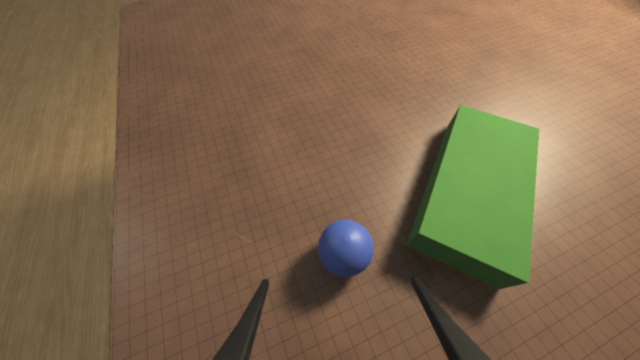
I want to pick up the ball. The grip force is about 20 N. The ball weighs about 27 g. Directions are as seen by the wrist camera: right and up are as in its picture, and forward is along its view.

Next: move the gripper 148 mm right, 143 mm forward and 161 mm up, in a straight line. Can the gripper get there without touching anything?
Yes.

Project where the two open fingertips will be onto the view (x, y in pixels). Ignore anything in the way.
[423, 89] and [492, 88]

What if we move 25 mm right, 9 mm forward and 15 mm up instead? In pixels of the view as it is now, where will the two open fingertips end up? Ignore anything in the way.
[313, 251] and [446, 249]

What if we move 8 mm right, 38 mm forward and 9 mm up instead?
[291, 247] and [402, 245]
